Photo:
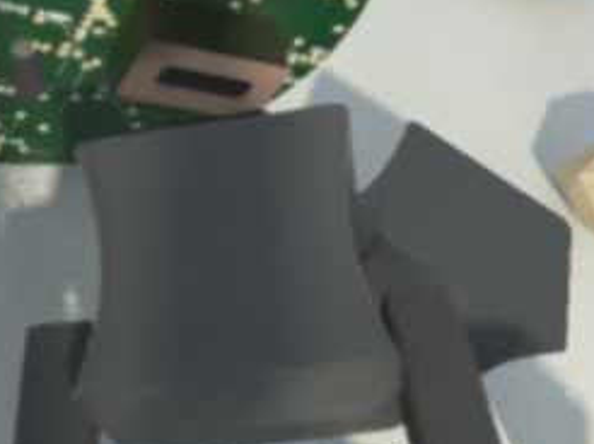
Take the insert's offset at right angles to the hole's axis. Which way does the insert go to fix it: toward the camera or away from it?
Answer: Away from the camera, 3.8 mm.

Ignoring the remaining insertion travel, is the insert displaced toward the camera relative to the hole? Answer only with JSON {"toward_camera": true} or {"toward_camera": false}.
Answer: {"toward_camera": true}

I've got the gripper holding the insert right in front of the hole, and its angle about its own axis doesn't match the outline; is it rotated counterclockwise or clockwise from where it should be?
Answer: It's rotated 36° counterclockwise from where it should be.

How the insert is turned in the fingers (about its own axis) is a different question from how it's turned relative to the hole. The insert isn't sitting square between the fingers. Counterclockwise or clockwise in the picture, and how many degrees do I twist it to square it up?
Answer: Clockwise, 6°

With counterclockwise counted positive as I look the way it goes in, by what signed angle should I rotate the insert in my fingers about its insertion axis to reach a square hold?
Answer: -6°

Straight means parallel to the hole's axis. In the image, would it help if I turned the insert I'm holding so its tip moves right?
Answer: No

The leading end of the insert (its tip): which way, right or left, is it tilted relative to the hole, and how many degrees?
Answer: Right, 4°

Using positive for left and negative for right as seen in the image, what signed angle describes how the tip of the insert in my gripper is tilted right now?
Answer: -4°

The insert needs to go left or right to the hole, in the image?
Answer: Left

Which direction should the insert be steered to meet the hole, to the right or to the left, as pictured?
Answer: It should be steered to the left.

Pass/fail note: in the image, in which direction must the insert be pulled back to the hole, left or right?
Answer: Left

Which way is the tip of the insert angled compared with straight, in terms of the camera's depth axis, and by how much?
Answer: Toward the camera, 3°

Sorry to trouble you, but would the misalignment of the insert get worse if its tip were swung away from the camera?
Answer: No
